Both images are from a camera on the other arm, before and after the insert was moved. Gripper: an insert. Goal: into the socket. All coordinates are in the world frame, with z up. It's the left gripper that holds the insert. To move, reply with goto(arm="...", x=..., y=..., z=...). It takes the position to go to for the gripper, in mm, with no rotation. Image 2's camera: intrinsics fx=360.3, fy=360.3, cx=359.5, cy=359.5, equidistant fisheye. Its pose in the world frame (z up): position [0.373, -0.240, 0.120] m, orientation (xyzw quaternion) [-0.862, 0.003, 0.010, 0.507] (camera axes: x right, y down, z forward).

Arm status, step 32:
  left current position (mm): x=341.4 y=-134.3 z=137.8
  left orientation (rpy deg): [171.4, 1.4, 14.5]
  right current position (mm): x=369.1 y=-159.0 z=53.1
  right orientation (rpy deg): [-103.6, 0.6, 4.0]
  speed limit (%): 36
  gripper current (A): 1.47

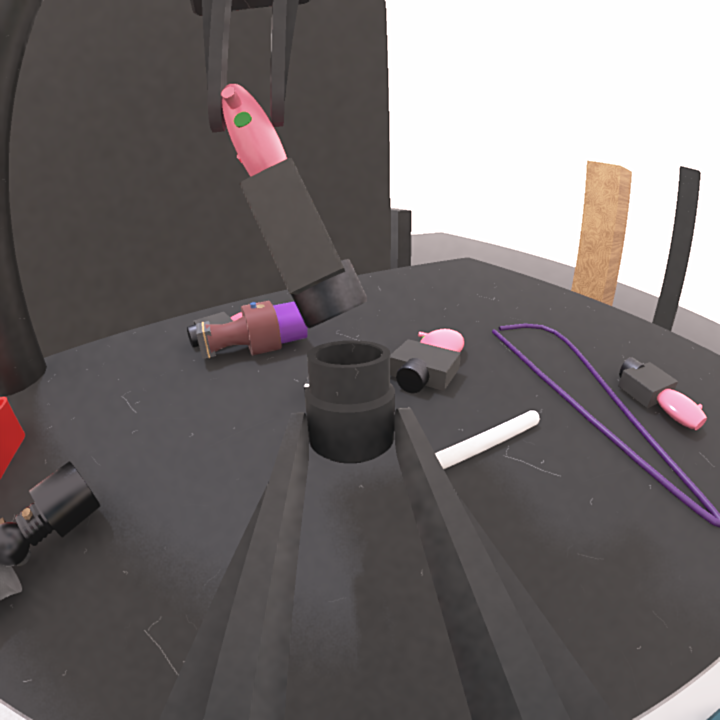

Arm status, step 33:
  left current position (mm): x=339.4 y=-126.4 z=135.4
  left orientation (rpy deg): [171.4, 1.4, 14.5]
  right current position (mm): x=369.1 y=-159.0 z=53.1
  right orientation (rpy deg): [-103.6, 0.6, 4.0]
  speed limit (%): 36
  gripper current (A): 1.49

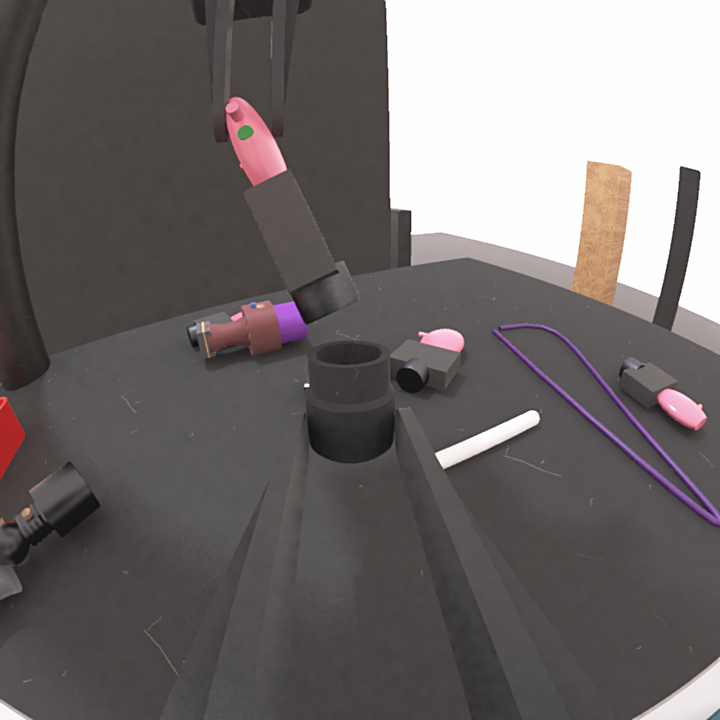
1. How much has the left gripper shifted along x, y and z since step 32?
x=-2.0 y=7.9 z=-2.4
